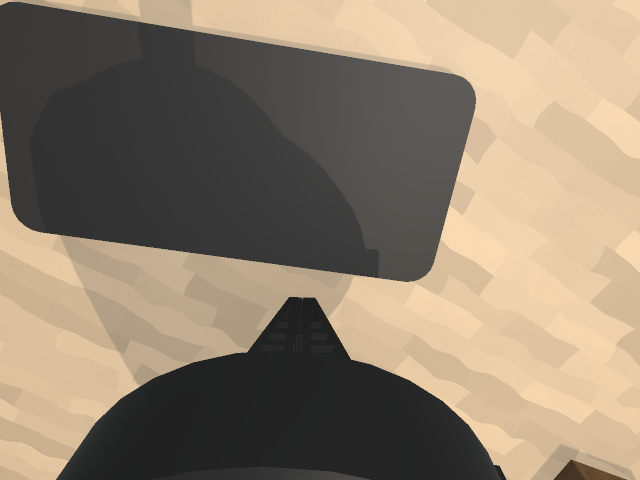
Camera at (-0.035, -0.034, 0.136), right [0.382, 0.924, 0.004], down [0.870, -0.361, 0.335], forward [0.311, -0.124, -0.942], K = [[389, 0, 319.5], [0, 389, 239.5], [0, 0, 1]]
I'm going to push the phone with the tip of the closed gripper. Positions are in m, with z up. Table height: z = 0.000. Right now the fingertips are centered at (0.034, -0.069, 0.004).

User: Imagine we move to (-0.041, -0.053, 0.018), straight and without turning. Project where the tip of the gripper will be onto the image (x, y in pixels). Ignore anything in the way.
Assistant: (248, 107)

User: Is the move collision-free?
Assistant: No.
